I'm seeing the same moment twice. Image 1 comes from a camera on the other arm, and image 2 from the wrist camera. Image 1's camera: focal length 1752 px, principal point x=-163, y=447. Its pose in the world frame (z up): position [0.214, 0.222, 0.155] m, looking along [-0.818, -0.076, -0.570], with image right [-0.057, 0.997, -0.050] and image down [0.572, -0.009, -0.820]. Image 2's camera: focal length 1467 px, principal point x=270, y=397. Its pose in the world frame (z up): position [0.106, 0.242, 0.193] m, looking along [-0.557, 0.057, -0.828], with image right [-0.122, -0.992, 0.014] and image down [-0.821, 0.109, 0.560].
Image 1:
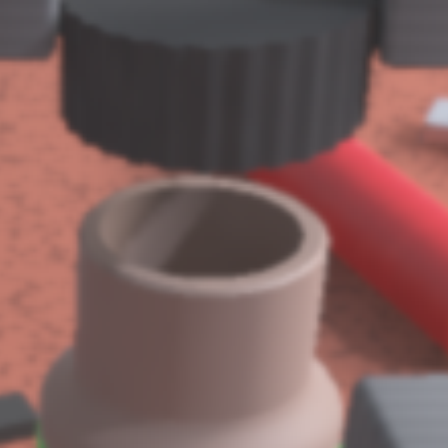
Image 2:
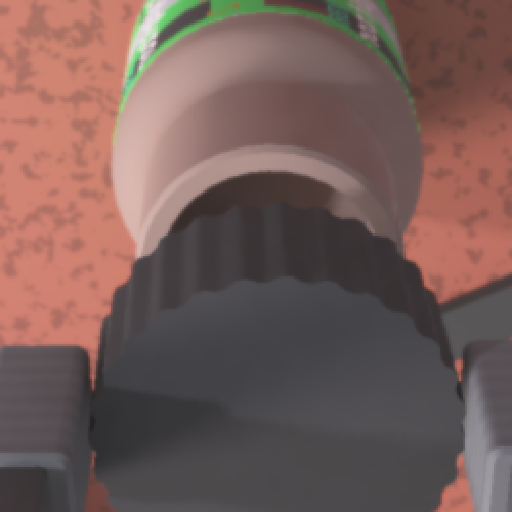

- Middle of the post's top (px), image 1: x=201, y=230
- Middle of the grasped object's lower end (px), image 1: x=210, y=107
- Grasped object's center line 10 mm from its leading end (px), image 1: x=215, y=20
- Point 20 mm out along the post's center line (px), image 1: x=213, y=66
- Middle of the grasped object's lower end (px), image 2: x=273, y=359
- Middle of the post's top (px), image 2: x=270, y=272
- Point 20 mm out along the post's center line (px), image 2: x=273, y=377
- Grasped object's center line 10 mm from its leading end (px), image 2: x=276, y=418
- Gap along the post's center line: 14.6 mm
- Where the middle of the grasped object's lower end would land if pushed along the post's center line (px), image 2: x=270, y=284
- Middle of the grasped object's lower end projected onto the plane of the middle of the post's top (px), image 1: x=201, y=224
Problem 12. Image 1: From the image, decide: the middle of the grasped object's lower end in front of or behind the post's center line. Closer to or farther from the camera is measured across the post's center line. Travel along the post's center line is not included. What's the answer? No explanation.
Behind
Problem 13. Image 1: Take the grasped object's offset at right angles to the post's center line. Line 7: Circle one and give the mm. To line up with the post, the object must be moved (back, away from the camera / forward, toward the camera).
Forward, toward the camera, 1.4 mm
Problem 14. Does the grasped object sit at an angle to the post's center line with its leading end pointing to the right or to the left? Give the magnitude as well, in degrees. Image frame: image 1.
1° right
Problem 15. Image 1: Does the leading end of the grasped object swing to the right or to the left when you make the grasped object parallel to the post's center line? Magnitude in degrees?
1° left
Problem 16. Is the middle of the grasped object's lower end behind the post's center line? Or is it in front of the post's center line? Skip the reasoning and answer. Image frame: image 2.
Behind
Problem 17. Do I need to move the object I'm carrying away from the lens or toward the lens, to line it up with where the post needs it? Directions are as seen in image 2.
I need to move it toward the lens.
